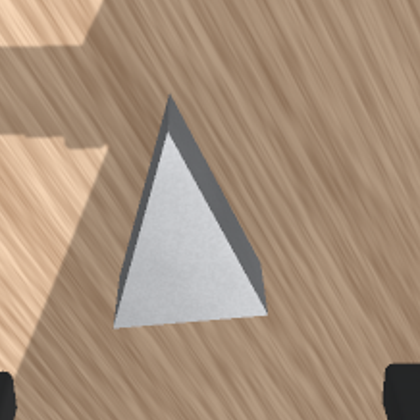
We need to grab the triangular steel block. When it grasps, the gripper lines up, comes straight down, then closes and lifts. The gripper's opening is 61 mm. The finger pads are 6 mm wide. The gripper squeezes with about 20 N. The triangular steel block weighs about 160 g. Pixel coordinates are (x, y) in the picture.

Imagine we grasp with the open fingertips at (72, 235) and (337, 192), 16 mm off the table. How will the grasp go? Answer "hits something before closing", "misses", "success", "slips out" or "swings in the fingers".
success
